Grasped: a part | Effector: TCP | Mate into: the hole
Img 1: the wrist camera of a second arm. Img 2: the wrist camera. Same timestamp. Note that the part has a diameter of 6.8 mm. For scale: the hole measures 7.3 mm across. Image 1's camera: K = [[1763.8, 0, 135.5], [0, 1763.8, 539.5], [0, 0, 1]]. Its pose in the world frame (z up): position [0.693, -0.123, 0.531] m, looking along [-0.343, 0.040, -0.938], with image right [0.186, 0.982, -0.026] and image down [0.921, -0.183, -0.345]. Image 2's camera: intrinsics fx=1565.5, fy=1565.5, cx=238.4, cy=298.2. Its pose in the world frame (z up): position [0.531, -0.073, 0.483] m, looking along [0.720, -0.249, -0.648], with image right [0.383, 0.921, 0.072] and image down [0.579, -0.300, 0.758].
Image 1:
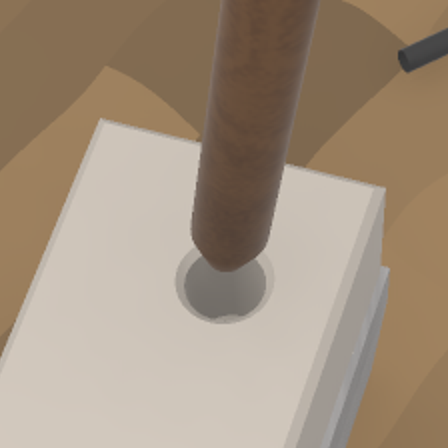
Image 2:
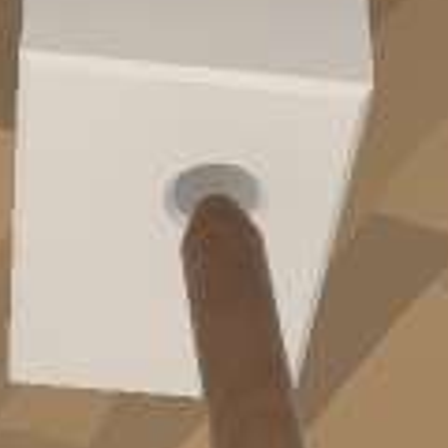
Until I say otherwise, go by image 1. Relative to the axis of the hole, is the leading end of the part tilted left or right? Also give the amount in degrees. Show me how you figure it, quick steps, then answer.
Leading end at [225, 253]
30 mm back along its center line: [262, 44]
If it were straight, that would be at [206, 38]
The difference has a component of 55.7 px right
At about 13.98 px/mm, that's 55.7 / 13.98 = 4.0 mm
Its rear end leans asin(4.0 / 30) = 8° that way, so its leading end points left
Answer: left, 8°
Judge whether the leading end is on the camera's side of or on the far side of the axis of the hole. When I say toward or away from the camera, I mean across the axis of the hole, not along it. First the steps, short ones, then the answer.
Image 1: leading end at [225, 253], hole at [224, 279]
Image 2: leading end at [215, 210], hole at [216, 201]
Let g be the gap along the axis, d the offset away from image 1's camera, and s the offset to the right in image 1
s ≈ 0.3 mm
In image 1 it looks 2.3 mm out along the axis: 0.5 g + 0.87 d = 2.3
In image 2 it looks 0.8 mm out along the axis: 0.71 g - 0.67 d - 0.2 s = 0.8
Solving: g = 2.4 mm, d = 1.3 mm
Answer: far side
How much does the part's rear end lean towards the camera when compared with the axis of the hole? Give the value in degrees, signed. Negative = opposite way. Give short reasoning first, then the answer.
If it were straight, the part would be seen about 31° from end-on
It's seen about 30° from end-on
Its rear end leans 31 - 30 = 1° towards the camera, so its leading end points away from the camera
Answer: 1
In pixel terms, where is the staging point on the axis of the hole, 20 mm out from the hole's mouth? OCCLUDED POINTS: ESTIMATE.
[212, 151]
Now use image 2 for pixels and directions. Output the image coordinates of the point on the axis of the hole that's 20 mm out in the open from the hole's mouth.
[214, 391]
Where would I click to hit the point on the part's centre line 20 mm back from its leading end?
[249, 402]
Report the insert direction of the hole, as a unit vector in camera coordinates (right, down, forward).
[0.00, -0.75, 0.66]
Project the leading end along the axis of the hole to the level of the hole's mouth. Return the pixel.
[215, 190]
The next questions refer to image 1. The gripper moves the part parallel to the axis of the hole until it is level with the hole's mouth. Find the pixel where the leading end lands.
[227, 267]
